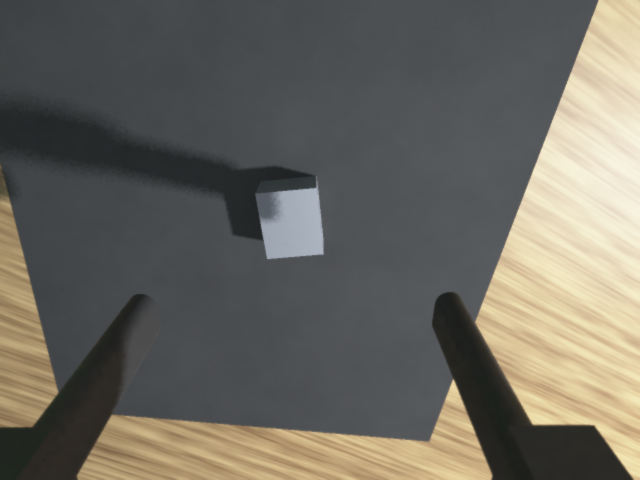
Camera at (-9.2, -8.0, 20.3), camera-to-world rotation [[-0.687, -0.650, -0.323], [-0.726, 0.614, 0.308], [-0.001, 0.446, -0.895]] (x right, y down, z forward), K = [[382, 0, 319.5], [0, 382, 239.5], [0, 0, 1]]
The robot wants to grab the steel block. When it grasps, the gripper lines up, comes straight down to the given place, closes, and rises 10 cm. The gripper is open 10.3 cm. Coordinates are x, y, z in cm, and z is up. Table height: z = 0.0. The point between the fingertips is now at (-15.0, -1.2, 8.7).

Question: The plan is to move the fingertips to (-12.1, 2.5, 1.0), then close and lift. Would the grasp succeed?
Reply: No.
